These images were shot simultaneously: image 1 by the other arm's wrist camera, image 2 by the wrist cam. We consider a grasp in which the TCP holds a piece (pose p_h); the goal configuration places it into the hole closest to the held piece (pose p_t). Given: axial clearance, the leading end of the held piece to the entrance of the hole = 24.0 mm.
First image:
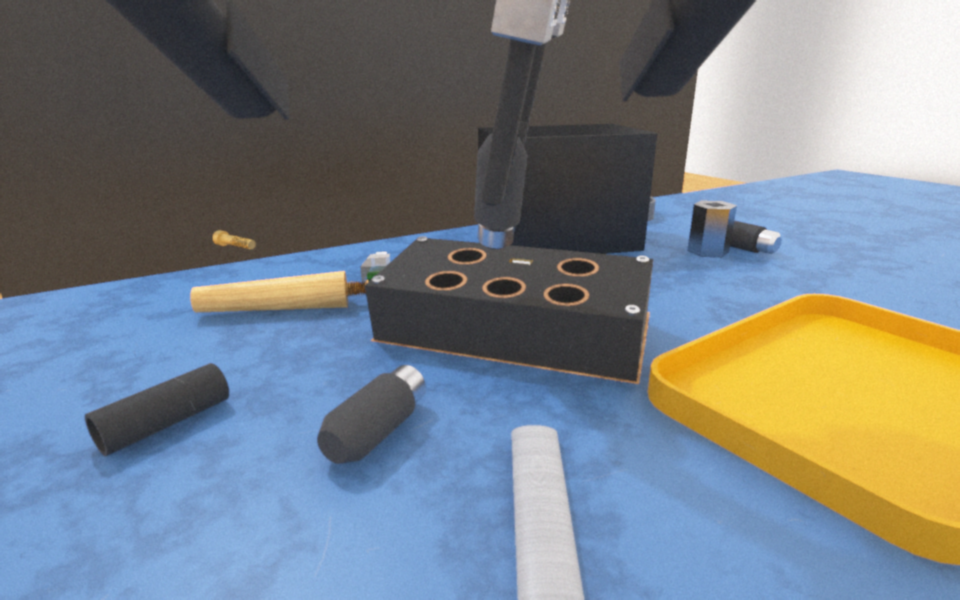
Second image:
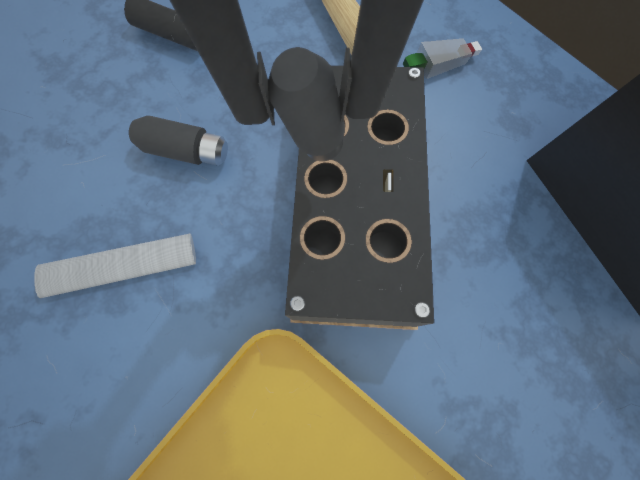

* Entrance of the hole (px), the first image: (504, 287)
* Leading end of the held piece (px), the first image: (494, 242)
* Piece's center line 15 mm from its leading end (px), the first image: (497, 215)
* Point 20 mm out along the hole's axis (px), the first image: (503, 250)
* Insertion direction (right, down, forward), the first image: [0.05, 0.87, 0.48]
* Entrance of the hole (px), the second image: (325, 178)
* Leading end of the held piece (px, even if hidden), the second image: (324, 144)
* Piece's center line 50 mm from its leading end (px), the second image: (296, 74)
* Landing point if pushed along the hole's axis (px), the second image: (325, 171)
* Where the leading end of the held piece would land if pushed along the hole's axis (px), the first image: (496, 286)

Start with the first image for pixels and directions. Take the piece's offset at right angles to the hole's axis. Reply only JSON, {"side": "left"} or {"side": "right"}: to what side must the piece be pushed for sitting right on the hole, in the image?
{"side": "right"}

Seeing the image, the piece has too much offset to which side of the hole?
The left

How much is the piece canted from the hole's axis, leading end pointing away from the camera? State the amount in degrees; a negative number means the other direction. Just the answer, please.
11

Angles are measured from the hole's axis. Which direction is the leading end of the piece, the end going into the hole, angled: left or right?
left
